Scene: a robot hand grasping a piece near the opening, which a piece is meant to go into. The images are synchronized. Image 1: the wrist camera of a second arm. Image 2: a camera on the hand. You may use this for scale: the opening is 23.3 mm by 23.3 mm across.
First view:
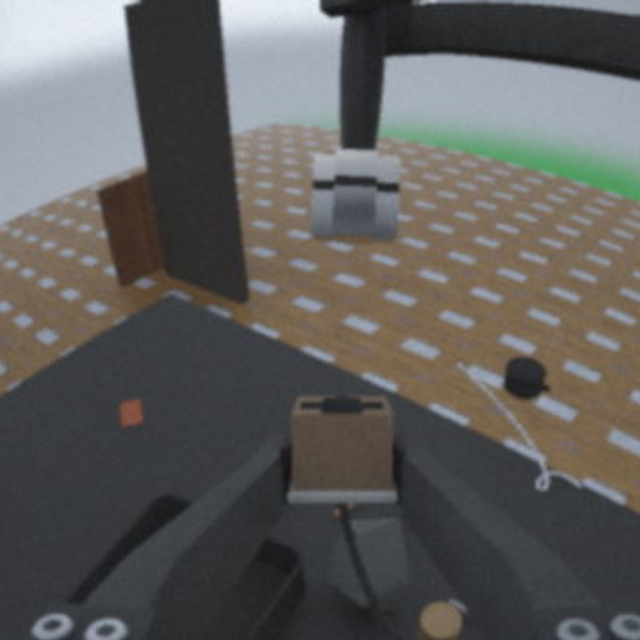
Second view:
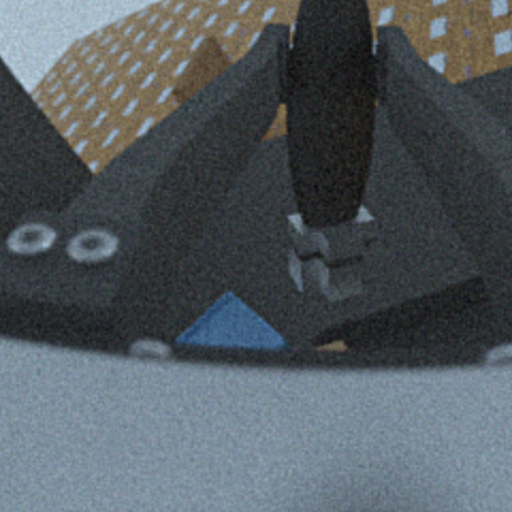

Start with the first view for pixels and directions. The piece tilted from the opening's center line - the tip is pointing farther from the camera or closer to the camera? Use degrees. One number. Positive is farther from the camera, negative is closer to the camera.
-1
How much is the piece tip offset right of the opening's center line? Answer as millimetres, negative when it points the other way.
3.2
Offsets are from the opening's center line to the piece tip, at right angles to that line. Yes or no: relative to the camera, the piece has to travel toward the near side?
Yes
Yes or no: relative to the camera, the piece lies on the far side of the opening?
Yes
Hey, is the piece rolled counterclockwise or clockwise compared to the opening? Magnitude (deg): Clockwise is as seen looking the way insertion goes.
clockwise, 2°
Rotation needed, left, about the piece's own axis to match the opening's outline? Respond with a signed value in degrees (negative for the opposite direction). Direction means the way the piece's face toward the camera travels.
-2
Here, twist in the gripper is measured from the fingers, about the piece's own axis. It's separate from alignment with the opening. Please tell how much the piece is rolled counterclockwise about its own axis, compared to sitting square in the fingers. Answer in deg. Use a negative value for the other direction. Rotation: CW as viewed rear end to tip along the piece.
23
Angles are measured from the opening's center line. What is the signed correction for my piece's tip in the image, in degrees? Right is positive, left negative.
3°
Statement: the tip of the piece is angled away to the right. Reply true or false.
false
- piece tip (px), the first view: [353, 239]
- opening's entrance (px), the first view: [342, 405]
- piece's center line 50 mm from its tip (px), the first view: [362, 73]
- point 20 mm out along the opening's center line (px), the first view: [342, 333]
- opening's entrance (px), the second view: [323, 372]
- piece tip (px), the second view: [330, 276]
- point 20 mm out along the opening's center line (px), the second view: [321, 332]
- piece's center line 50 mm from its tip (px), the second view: [331, 135]
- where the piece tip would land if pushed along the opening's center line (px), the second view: [334, 376]
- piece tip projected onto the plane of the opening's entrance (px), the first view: [353, 403]
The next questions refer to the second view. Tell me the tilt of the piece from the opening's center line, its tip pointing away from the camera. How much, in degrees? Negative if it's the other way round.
2
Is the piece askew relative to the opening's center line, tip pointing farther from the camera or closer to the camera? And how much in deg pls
farther, 2°
